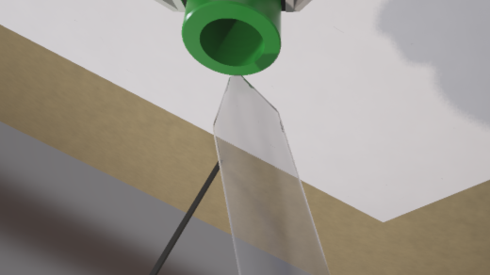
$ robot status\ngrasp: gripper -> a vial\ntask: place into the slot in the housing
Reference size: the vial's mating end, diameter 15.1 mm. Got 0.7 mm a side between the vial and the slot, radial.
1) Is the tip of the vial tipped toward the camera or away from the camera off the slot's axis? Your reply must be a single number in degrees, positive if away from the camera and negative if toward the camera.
6
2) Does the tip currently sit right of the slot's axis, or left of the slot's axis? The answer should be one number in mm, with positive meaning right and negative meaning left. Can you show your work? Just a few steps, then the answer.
Tip at [236, 79], slot at [232, 44]
Gap along the axis ≈ 11.5 mm
Pushed straight in, it lands at [239, 44]
Its miss has a component of 6.6 px right
Scale that way ≈ 3.96 px/mm
Offset = 6.6 / 3.96 = 1.7 mm
=> 1.7
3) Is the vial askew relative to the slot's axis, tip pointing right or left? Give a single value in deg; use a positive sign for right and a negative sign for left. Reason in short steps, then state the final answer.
Tip at [236, 79]
30 mm back along its center line: [263, 190]
If it were straight, that would be at [226, 198]
The difference has a component of 35.6 px right
At about 5.07 px/mm, that's 35.6 / 5.07 = 7.0 mm
Its tail end leans asin(7.0 / 30) = 13° that way, so its tip points left
=> -13
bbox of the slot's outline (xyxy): [199, 18, 264, 66]
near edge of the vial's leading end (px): [236, 74]
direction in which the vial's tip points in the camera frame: [-0.26, -0.84, 0.47]
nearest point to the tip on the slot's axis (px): [229, 79]
